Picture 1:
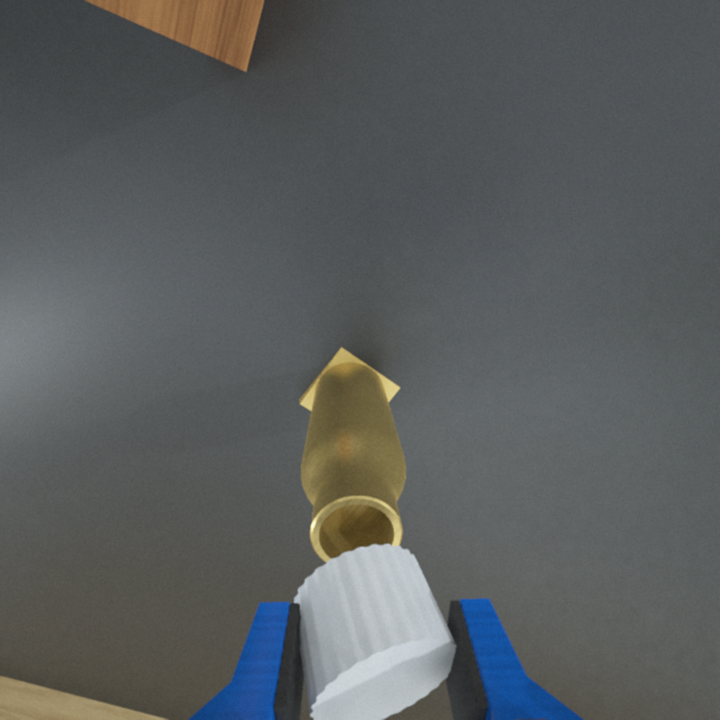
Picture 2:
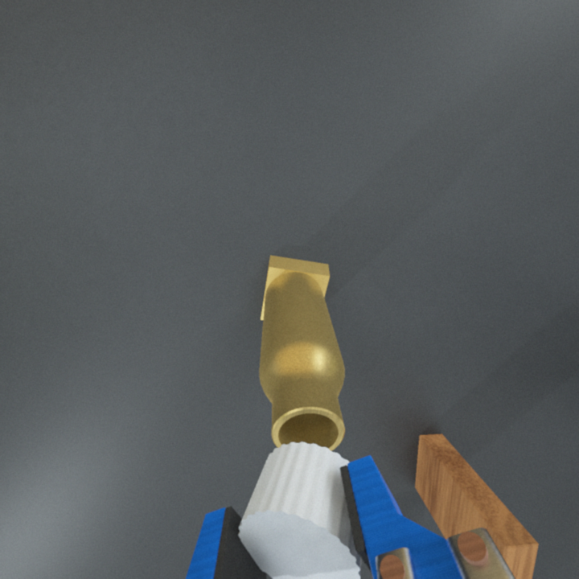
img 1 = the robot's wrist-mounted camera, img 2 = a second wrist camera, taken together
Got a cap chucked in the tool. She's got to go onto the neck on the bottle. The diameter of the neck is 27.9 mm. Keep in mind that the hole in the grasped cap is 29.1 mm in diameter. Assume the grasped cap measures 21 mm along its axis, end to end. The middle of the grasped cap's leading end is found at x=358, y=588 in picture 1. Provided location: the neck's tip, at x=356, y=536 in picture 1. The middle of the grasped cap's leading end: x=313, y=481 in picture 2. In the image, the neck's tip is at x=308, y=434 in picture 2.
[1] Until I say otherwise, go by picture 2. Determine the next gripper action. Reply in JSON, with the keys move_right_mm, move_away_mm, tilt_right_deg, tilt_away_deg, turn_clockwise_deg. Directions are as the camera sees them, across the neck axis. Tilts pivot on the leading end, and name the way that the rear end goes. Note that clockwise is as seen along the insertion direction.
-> {"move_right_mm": -0.1, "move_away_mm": 0.4, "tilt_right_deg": 18, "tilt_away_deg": 6, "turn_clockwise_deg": 0}
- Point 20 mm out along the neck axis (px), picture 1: x=359, y=594
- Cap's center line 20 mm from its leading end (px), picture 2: x=297, y=549
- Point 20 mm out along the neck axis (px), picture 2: x=314, y=489
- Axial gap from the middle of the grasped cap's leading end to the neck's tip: 17.8 mm
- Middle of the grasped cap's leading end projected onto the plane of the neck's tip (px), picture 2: x=308, y=434
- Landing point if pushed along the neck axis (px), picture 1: x=355, y=537
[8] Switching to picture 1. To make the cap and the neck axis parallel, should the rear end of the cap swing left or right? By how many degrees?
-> Left, 15 deg
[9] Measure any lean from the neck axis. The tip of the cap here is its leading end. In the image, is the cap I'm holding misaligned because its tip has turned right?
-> No
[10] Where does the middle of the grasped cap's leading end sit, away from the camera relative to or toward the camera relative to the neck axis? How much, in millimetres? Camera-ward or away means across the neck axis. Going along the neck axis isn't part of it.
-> Away, 0.4 mm
